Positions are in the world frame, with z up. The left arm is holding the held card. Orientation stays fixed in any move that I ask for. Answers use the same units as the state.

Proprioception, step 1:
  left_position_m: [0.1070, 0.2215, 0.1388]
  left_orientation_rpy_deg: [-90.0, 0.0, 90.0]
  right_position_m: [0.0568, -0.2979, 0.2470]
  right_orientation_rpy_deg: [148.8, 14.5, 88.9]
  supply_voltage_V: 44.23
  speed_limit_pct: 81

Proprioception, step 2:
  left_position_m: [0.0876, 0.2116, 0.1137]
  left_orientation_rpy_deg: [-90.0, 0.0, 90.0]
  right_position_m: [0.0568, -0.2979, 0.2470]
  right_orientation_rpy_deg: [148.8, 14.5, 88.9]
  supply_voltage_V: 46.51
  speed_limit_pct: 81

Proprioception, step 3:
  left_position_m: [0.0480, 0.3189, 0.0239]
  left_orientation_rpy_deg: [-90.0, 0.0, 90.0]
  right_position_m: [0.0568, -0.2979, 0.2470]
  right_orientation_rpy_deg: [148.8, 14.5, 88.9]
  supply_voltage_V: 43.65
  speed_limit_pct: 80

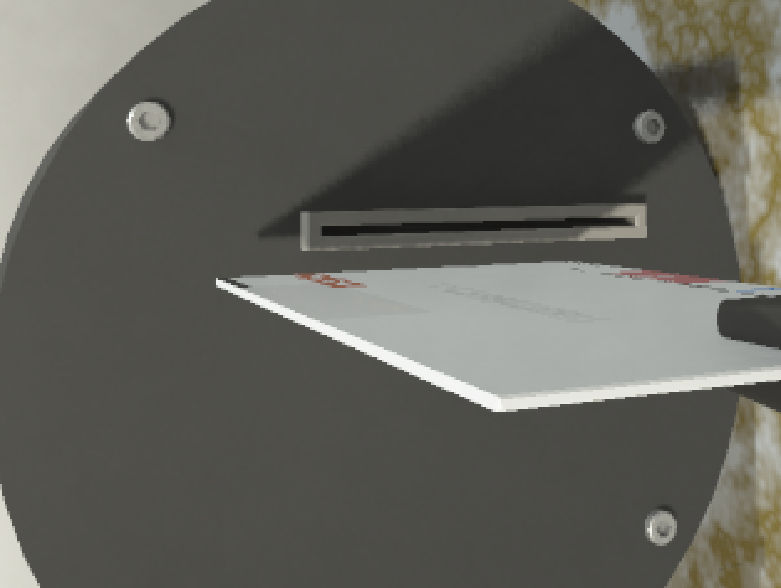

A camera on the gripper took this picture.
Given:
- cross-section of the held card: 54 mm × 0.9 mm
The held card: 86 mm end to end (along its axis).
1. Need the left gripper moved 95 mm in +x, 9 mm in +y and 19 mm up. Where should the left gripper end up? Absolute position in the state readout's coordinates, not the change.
[0.1430, 0.3279, 0.0429]

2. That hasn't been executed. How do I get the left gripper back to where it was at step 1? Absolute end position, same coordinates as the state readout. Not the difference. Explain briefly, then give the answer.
Now at [0.0480, 0.3189, 0.0239]
Move by [0.0590, -0.0974, 0.1149]
x: 0.0480 + 0.0590 = 0.1070
y: 0.3189 - 0.0974 = 0.2215
z: 0.0239 + 0.1149 = 0.1388
=> [0.1070, 0.2215, 0.1388]

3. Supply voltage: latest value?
43.65 V
